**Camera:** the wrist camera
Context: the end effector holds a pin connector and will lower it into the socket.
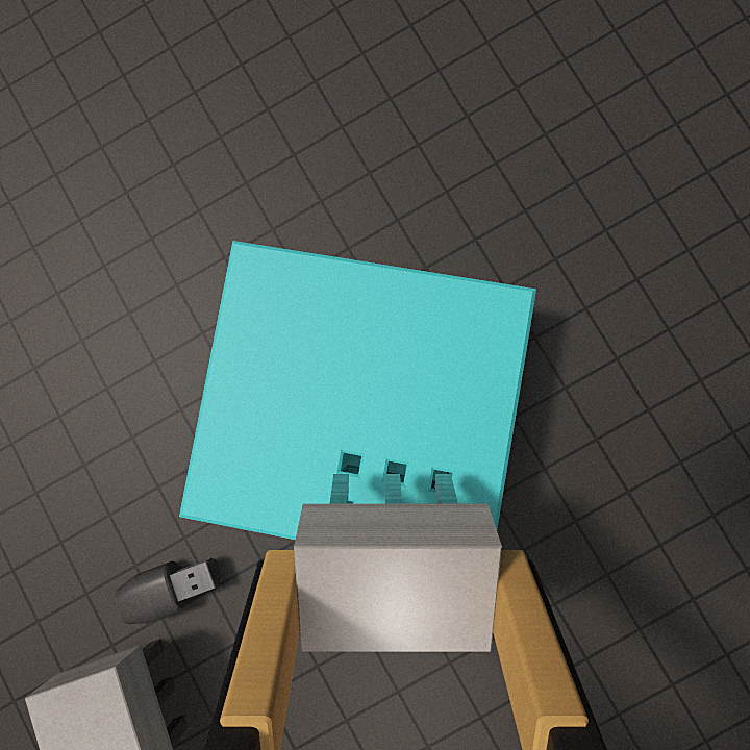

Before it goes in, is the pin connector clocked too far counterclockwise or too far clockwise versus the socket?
counterclockwise
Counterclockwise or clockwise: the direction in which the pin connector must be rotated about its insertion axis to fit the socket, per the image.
clockwise
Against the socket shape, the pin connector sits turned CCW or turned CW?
CCW
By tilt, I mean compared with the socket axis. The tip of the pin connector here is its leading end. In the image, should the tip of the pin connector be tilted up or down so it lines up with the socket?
down
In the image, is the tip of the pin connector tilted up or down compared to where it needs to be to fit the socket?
up
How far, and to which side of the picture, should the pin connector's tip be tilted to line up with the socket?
3° to the right
